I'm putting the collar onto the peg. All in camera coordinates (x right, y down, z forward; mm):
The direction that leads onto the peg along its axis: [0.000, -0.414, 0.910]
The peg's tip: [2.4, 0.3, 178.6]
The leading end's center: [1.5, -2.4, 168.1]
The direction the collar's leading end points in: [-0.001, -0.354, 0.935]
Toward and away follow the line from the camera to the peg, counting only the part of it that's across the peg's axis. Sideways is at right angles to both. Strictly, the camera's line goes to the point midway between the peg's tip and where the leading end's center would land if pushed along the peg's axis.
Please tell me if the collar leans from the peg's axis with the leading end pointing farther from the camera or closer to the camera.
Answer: Farther
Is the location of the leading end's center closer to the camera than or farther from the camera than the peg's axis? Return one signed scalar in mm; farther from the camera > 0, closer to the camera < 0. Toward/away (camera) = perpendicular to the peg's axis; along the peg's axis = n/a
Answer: -6.8
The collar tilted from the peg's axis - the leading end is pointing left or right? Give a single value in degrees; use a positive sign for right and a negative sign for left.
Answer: -0.1
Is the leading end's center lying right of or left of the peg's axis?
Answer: Left
